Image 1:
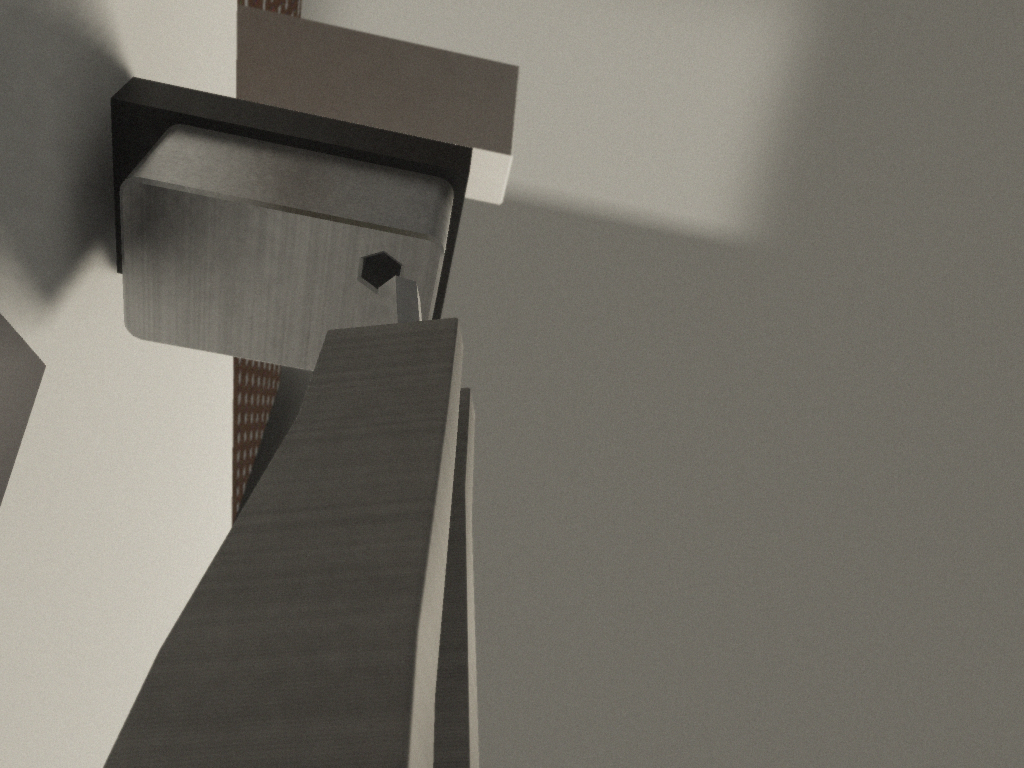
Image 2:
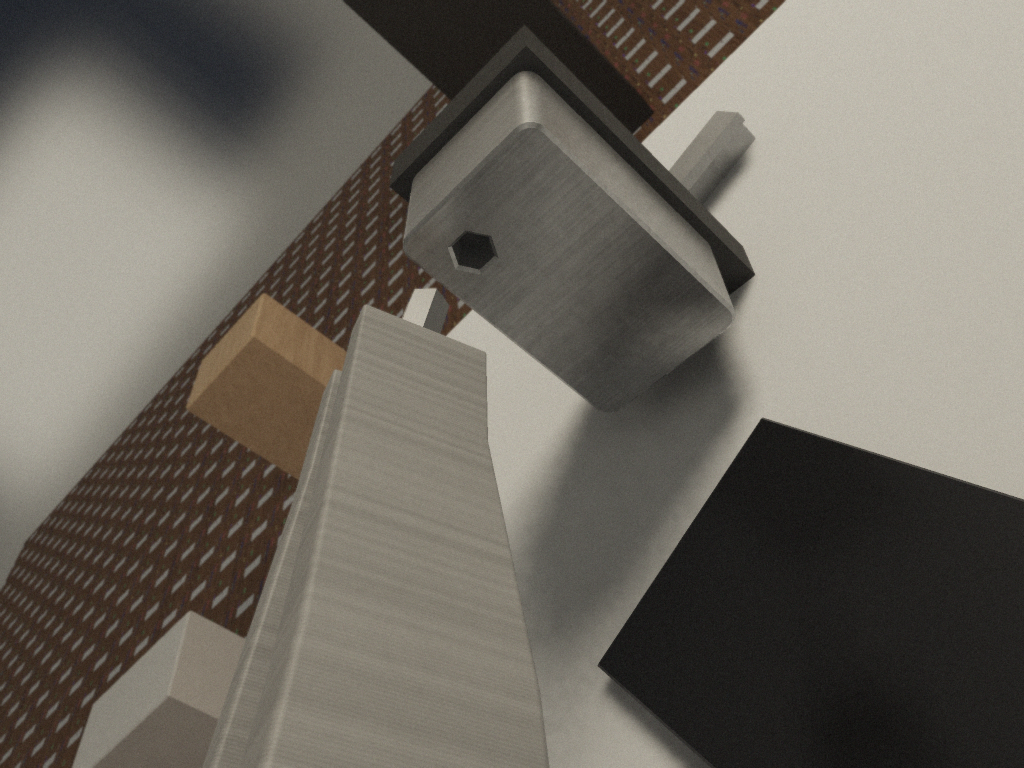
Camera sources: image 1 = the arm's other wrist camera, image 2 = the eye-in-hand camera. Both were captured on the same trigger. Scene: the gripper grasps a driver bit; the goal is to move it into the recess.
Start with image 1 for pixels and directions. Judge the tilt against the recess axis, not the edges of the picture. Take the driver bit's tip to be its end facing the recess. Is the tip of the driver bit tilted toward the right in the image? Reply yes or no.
no
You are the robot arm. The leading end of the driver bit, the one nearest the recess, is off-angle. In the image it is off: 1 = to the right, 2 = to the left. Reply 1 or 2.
2
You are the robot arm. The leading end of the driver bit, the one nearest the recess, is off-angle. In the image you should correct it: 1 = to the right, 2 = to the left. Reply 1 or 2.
1
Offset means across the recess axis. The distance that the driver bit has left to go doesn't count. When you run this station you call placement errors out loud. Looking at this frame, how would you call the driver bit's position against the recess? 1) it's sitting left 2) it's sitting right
2
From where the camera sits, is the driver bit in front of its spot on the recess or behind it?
in front
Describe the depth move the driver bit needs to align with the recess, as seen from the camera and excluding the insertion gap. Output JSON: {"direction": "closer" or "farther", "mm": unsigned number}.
{"direction": "farther", "mm": 8}
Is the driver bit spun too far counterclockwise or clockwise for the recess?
Counterclockwise
